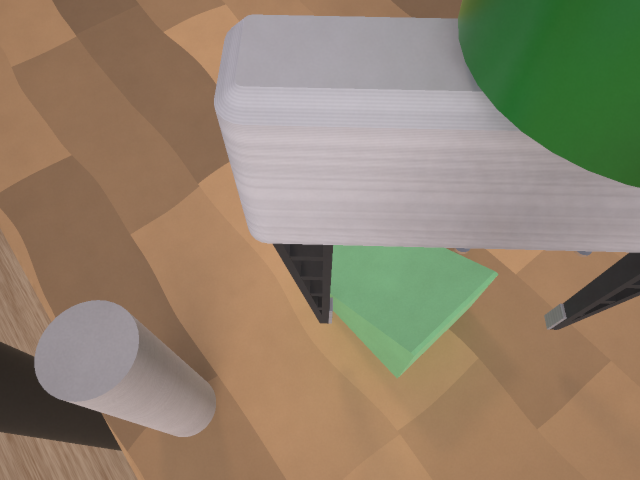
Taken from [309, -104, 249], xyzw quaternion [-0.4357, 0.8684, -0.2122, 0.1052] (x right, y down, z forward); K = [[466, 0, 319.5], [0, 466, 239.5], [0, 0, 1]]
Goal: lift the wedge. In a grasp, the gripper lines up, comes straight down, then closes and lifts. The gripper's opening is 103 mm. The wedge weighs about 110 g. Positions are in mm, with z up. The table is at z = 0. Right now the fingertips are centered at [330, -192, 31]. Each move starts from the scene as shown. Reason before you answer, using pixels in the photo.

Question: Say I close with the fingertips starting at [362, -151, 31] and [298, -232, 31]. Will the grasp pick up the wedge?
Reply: Open fingertips: [331, 316] and [545, 322]
Their height above the table: 31 mm
Way in: clear.
The fingers overlap it by 18 mm from their tips.
They meet a corner or a slope.
That's too steep for friction to hold.
Answer: No

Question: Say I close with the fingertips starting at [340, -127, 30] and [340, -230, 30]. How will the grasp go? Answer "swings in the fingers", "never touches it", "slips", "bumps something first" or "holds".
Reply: Open fingertips: [318, 384] and [478, 262]
Their height above the table: 30 mm
Way in: clear.
The fingers overlap it by 15 mm from their tips.
Width at the pads: 57 mm
Once gripped, the pads press on it head-on.
Weight: about 110 g
Center of mass: [399, 293], 14 mm horizontally from the middle of where it's gripped
The pads can hold that.
Answer: holds

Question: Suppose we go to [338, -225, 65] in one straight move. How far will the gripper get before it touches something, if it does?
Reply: Path of the gripper's tip: [438, 319] to [496, 238]
Height above the table: 31 mm to 65 mm
Nothing is in the way.
Answer: All the way

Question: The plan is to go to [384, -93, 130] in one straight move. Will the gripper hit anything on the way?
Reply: Path of the gripper's tip: [438, 319] to [126, 263]
Height above the table: 31 mm to 130 mm
Nothing is in the way.
Answer: No
